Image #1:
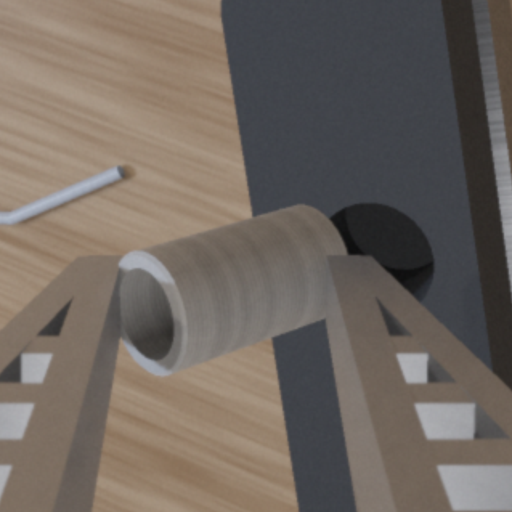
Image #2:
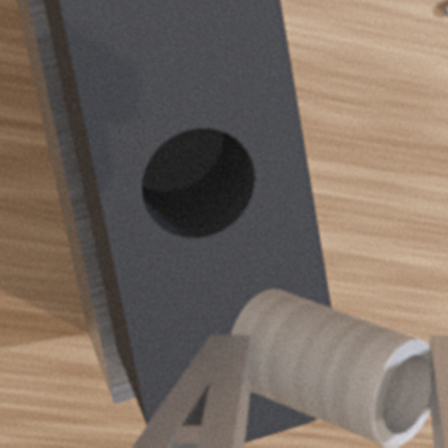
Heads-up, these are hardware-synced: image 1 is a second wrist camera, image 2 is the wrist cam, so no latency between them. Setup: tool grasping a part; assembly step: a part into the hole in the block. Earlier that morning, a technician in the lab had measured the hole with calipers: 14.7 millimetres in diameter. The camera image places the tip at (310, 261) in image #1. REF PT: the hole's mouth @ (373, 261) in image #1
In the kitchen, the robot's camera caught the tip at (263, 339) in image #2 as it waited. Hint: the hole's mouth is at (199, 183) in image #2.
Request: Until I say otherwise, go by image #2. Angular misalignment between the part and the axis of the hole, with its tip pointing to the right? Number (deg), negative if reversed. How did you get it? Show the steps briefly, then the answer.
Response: Tip at (263, 339)
20 mm back along its center line: (403, 392)
If it were straight, that would be at (314, 423)
The difference has a component of 100.1 px to the right
At about 9.3 px/mm, that's 100.1 / 9.3 = 10.8 mm
Its tail end leans asin(10.8 / 20) = 33° that way, so its tip points to the left
Final answer: -33

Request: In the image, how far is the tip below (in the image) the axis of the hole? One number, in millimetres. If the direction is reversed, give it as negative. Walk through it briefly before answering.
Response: Tip at (263, 339), hole at (199, 183)
Gap along the axis ≈ 26.5 mm
Pushed straight in, it lands at (210, 251)
Its miss has a component of 68.9 px toward the bottom of the picture
Scale that way ≈ 7.36 px/mm
Offset = 68.9 / 7.36 = 9.4 mm
Final answer: 9.4
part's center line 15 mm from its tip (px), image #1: (193, 298)
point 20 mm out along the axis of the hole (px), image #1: (336, 325)
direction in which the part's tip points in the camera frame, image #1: [0.77, -0.11, 0.63]
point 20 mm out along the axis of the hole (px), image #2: (237, 241)
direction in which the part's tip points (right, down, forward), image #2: [-0.78, -0.15, 0.61]
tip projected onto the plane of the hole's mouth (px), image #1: (363, 185)

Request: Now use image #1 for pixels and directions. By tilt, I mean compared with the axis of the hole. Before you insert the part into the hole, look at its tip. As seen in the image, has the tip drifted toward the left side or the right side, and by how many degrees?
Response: The right side, 33 degrees
